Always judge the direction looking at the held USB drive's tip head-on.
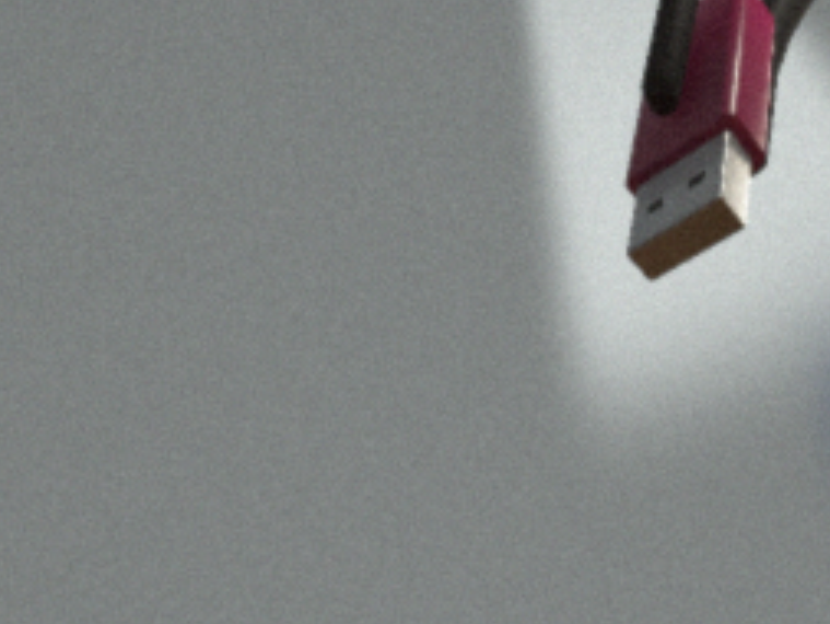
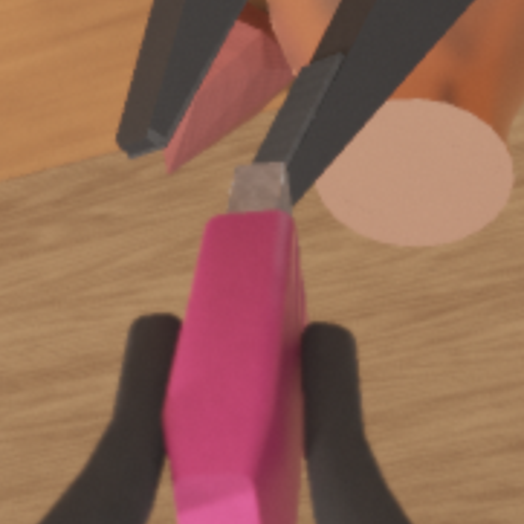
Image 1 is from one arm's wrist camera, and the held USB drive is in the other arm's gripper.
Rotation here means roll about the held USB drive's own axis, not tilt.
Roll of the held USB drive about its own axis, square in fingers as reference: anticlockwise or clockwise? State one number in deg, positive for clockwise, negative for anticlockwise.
+9.9
